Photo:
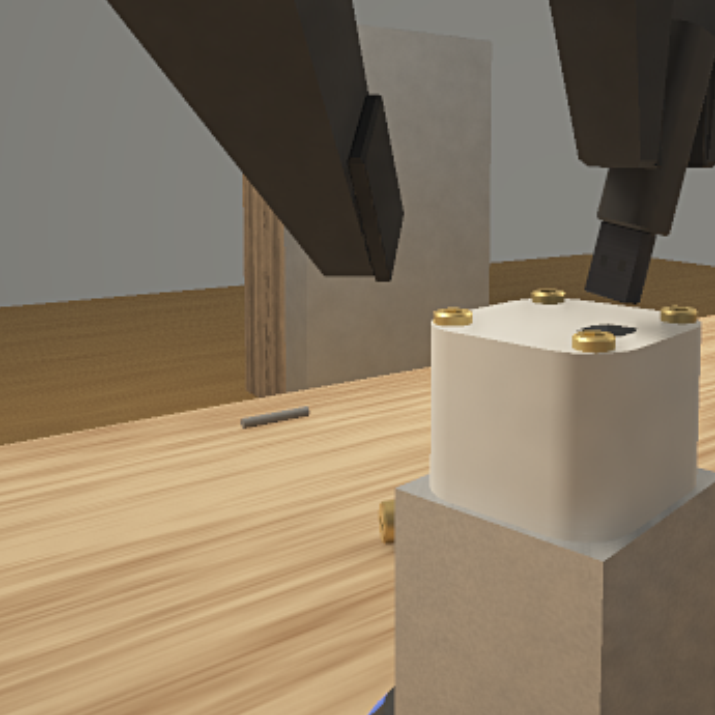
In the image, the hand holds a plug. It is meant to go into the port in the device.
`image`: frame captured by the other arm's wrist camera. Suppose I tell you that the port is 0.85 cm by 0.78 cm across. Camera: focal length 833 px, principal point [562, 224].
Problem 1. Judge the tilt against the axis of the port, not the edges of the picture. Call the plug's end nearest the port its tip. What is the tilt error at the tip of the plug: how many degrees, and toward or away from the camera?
4° toward the camera
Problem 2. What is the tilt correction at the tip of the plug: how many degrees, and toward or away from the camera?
4° away from the camera
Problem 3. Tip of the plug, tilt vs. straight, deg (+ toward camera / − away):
4°
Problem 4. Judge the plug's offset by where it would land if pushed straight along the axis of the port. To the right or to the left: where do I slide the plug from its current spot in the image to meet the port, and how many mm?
To the left, 0.7 mm
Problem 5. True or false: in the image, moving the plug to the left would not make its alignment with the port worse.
True
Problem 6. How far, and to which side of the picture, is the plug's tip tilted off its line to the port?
13° to the left
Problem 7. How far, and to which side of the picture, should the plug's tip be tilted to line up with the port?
13° to the right
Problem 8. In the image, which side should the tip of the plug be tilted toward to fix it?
Right
